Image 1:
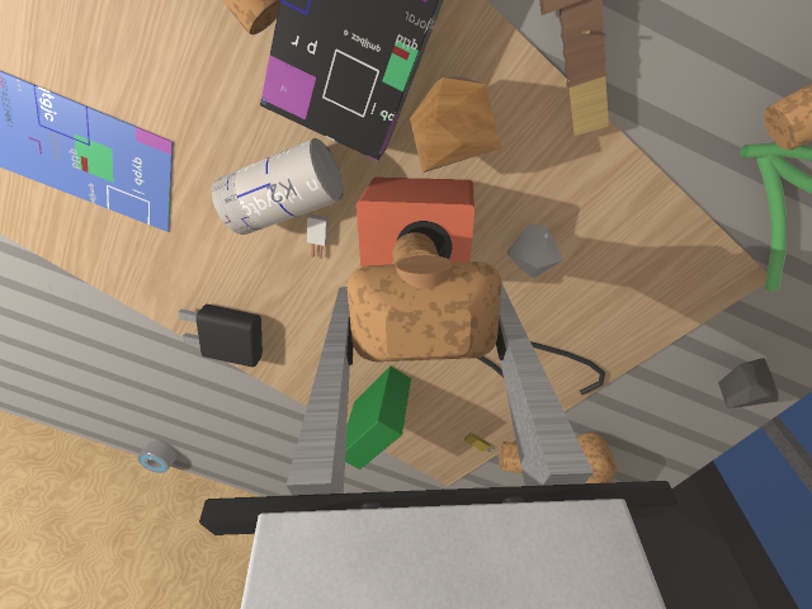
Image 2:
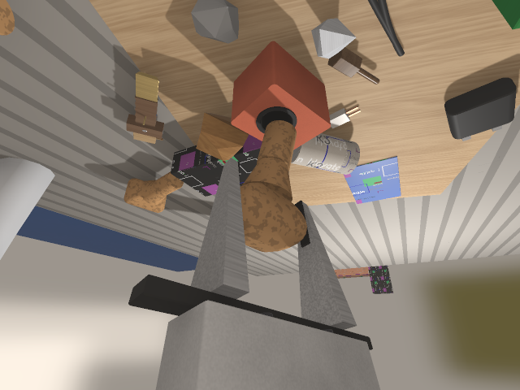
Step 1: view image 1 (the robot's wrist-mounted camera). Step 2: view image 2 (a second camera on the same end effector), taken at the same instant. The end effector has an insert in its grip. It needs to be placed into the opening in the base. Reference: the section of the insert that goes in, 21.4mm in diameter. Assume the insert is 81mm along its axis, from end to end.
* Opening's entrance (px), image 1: (423, 248)
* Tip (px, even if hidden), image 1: (414, 253)
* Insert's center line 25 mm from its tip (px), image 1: (417, 271)
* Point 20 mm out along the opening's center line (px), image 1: (420, 267)
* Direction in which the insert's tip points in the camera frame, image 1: [-0.03, -0.42, 0.91]
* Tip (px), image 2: (281, 130)
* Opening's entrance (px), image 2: (276, 122)
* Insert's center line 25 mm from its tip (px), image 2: (274, 160)
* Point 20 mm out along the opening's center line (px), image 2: (277, 146)
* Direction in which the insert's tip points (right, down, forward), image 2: [0.22, -0.88, 0.42]
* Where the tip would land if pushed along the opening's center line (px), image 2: (281, 125)
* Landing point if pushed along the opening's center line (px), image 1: (415, 249)
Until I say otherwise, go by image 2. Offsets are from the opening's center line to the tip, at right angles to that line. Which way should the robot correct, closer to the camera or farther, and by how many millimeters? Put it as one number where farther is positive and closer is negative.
-2.5 mm
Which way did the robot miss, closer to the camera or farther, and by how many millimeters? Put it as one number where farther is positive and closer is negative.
+2.5 mm
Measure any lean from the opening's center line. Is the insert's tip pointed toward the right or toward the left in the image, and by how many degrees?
Toward the right, 12°
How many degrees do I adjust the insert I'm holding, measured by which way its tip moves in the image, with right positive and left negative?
-12°
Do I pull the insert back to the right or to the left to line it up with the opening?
left
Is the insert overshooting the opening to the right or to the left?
right
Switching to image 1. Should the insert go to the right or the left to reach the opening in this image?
The right
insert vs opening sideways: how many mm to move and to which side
3.9 mm, right
